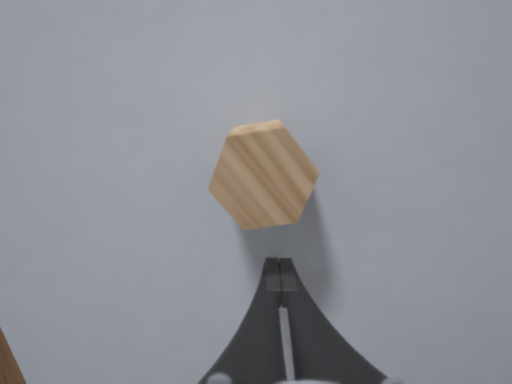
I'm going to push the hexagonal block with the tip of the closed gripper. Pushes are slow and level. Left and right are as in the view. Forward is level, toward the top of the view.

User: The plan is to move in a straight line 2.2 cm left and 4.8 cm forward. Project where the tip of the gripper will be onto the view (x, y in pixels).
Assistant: [230, 166]

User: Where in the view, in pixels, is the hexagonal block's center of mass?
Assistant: [262, 169]

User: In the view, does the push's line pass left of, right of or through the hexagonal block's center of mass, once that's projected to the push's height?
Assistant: Left of it

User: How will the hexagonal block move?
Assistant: It slides, and turns clockwise by about 30° (seen from above).

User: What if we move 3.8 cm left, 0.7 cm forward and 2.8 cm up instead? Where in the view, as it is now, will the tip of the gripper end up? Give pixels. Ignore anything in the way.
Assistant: [183, 284]
